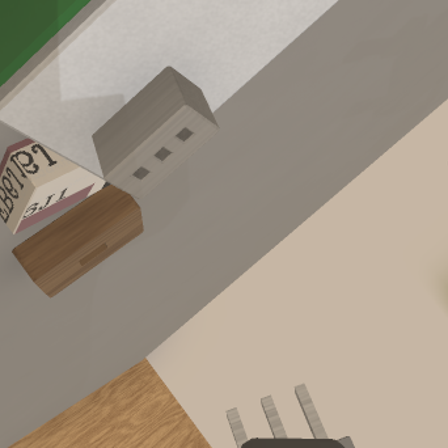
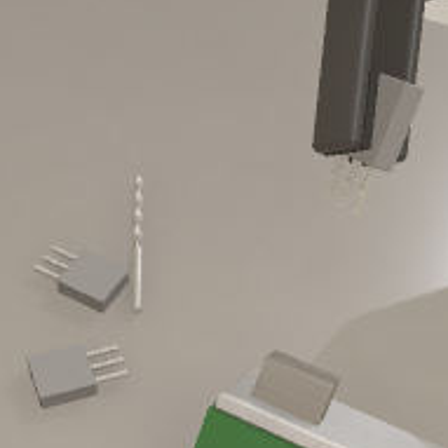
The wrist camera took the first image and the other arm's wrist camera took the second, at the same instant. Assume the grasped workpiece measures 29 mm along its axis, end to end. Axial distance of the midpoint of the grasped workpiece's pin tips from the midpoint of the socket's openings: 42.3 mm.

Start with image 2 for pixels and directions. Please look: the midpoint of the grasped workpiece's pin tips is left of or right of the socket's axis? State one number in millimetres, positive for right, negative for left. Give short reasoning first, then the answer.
Tip at (340, 205), socket at (303, 367)
Gap along the axis ≈ 42.3 mm
Pushed straight in, it lands at (276, 370)
Its miss has a component of 24.2 px left
Scale that way ≈ 3.97 px/mm
Offset = 24.2 / 3.97 = 6.1 mm
Final answer: -6.1
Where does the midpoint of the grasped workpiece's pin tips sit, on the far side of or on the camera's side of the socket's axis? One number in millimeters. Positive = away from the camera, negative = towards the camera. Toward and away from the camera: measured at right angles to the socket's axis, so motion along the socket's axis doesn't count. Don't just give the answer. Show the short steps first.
Image 2: tip at (340, 205), socket at (303, 367)
Image 1: tip at (265, 399), socket at (163, 155)
Let g be the gap along the axis, d the offset away from image 2's camera, and s the offset to the right in image 2
s ≈ -6.1 mm
In image 2 it looks 37.3 mm out along the axis: 0.95 g + 0.3 d = 37.3
In image 1 it looks 37.5 mm out along the axis: 0.68 g - 0.58 d - 0.44 s = 37.5
Solving: g = 42.5 mm, d = -10.2 mm
Final answer: -10.2
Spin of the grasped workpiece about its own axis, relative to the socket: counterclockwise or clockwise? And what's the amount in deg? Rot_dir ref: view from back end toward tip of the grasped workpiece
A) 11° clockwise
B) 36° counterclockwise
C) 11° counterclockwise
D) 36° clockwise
D
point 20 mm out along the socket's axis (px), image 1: (195, 240)
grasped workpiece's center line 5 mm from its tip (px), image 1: (277, 430)
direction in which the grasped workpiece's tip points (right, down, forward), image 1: [-0.38, -0.62, 0.69]
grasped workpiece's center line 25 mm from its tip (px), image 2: (383, 93)
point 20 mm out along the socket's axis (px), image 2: (332, 295)
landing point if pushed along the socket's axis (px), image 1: (187, 198)
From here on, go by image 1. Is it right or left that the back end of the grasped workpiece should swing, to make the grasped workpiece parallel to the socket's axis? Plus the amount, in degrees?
0°
